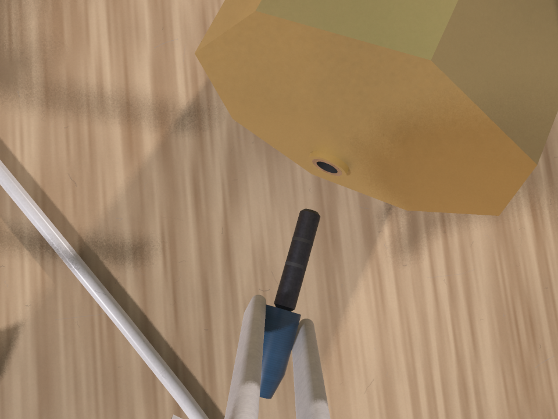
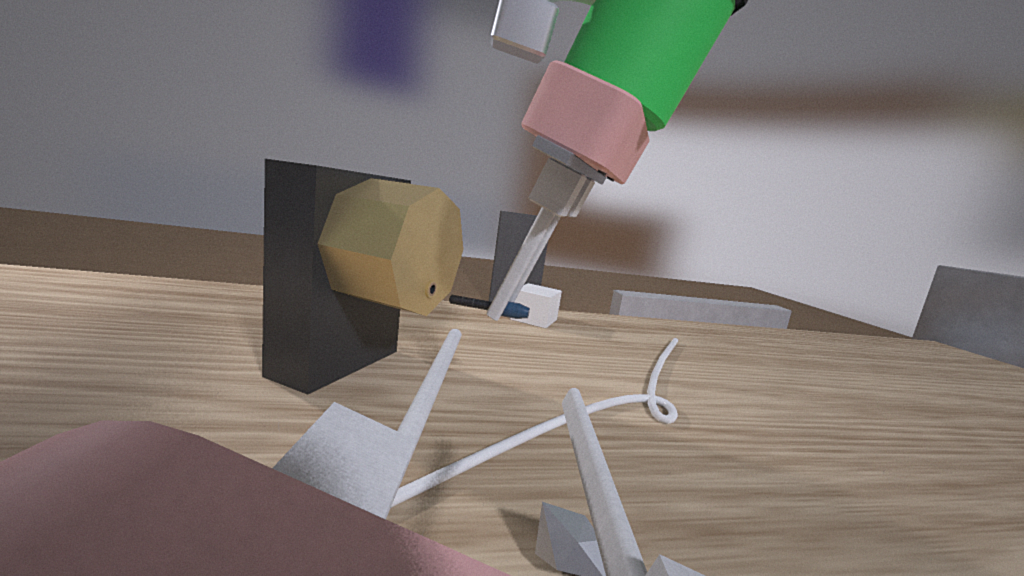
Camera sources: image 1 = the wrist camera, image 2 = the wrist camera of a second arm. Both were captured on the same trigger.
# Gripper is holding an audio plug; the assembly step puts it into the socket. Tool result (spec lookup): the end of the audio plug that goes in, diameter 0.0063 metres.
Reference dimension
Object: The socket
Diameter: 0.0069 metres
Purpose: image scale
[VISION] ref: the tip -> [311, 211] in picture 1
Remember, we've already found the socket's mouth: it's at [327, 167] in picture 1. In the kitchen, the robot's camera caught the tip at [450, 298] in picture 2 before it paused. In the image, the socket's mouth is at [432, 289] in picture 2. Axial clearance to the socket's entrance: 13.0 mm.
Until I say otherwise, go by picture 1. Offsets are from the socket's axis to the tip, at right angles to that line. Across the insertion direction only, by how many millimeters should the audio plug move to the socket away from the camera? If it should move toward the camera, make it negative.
-5 mm

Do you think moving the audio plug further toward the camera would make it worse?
No

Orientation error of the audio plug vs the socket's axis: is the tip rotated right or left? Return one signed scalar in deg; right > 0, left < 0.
-10

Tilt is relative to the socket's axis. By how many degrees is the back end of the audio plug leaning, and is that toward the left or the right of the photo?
10°, toward the right.

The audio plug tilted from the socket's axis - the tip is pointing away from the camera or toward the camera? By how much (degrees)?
Toward, 1°
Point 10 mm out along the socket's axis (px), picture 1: [312, 196]
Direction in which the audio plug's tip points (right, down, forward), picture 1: [0.28, -0.94, 0.20]
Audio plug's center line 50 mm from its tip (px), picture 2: [522, 311]
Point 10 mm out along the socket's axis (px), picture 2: [445, 292]
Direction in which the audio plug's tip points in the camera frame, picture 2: [-0.97, -0.16, 0.17]
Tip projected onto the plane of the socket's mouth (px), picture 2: [433, 294]
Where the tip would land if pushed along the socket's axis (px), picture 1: [329, 173]
